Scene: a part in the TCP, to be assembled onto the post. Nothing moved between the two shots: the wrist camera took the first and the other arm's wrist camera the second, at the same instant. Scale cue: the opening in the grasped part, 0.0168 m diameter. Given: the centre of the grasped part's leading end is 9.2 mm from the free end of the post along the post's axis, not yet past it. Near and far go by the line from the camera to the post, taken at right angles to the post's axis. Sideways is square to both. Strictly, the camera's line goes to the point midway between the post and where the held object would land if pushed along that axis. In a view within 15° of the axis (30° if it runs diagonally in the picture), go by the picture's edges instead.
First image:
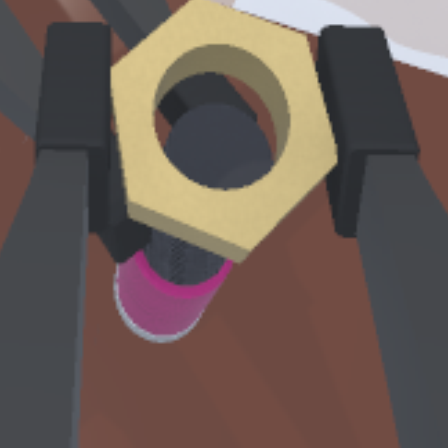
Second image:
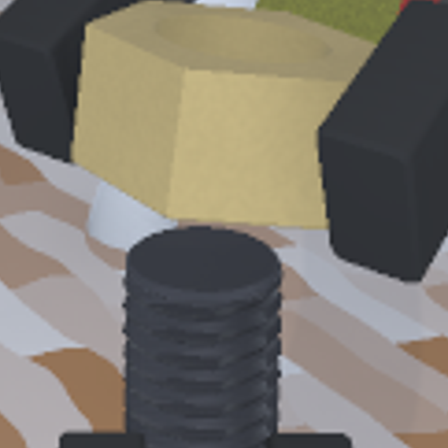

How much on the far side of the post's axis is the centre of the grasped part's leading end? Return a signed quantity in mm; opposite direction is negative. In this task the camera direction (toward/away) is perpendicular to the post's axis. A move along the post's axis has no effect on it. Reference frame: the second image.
-1.0

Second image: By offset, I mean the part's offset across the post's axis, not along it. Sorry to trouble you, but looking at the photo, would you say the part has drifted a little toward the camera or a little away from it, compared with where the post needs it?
toward

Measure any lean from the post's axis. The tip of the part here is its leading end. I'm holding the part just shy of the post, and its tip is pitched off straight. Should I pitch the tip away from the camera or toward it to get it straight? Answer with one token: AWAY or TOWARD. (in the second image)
AWAY

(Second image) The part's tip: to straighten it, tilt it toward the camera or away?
Away, by 3°.

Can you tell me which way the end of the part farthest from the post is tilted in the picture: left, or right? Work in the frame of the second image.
Right

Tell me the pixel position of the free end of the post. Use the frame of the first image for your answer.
[219, 158]

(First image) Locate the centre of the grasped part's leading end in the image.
[213, 137]

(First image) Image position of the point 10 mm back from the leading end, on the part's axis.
[219, 120]

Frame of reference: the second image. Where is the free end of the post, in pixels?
[202, 257]

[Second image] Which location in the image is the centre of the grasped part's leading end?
[223, 173]

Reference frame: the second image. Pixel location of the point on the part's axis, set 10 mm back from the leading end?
[236, 74]

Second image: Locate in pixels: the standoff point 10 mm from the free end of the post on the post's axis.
[203, 162]

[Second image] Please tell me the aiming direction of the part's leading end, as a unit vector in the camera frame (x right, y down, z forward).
[-0.11, 0.98, 0.18]

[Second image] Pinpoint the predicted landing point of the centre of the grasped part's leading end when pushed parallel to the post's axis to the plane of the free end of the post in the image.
[222, 262]

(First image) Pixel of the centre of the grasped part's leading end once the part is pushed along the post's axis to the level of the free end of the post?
[204, 158]
